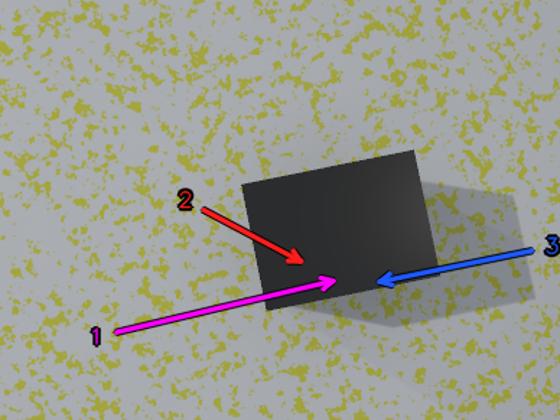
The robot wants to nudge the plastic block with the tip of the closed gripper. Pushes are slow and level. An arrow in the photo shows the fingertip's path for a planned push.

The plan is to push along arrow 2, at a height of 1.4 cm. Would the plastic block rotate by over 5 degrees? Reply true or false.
true
